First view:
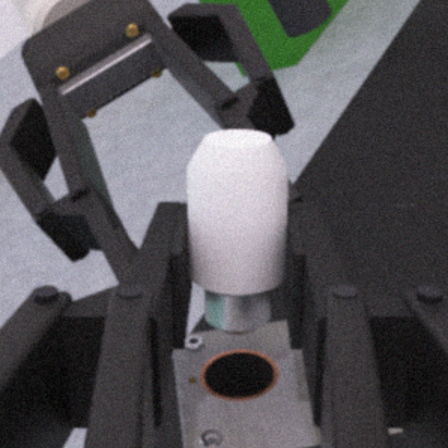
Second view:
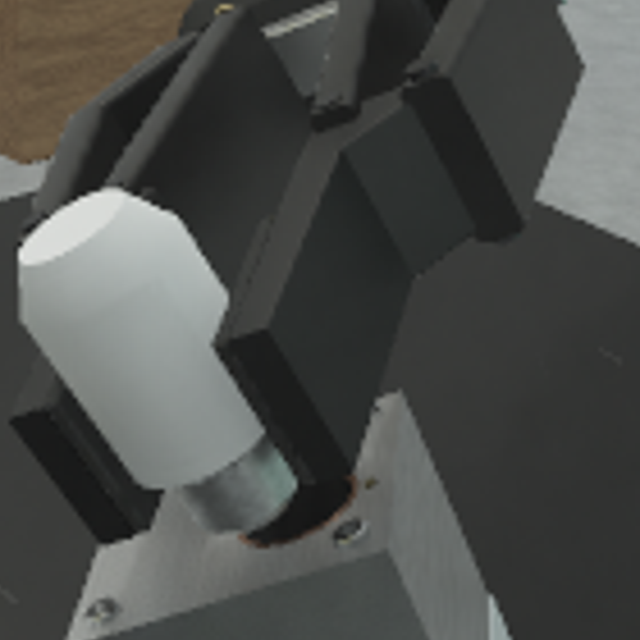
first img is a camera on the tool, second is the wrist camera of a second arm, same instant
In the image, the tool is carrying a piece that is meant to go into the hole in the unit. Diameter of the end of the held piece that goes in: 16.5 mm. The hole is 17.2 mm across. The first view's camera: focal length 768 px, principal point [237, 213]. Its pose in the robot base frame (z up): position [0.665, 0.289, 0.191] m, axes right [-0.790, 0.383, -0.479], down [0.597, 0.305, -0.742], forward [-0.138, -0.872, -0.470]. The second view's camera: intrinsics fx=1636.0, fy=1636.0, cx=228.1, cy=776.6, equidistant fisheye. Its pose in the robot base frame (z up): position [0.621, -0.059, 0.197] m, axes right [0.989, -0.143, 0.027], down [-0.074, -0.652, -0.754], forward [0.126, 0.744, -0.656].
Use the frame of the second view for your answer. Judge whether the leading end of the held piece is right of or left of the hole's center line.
Left

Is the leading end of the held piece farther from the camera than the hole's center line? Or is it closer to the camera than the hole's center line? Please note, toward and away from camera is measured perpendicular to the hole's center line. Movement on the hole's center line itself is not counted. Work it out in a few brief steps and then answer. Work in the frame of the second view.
The second view: tip at [256, 504], hole at [297, 507]
The first view: tip at [237, 323], hole at [239, 374]
Let g be the gap along the axis, d the offset away from the second view's camera, and s the offset to the right in the second view
s ≈ -4.9 mm
In the second view it looks 2.7 mm out along the axis: 0.89 g + 0.45 d + 0.01 s = 2.7
In the first view it looks 12.6 mm out along the axis: 0.77 g - 0.58 d - 0.27 s = 12.6
Solving: g = 7.7 mm, d = -9.2 mm
Final answer: Closer

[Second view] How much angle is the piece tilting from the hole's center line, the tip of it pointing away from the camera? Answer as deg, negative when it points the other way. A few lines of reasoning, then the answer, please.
If it were straight, the piece would be seen about 64° from end-on
It's seen about 60° from end-on
Its tail end leans 64 - 60 = 4° closer to the camera, so its tip points farther from the camera
Final answer: 4

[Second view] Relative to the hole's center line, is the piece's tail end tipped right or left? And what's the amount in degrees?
6° left
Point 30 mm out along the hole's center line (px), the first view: [232, 270]
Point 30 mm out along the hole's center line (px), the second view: [210, 331]
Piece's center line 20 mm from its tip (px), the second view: [184, 394]
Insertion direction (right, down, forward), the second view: [0.41, 0.72, 0.56]
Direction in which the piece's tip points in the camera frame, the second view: [0.48, 0.63, 0.61]
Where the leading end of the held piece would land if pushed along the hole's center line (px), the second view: [279, 549]
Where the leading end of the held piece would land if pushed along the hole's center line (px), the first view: [239, 347]

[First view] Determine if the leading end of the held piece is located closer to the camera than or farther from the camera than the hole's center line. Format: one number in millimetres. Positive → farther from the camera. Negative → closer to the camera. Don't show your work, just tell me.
10.5

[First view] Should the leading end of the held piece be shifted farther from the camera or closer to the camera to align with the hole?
Closer
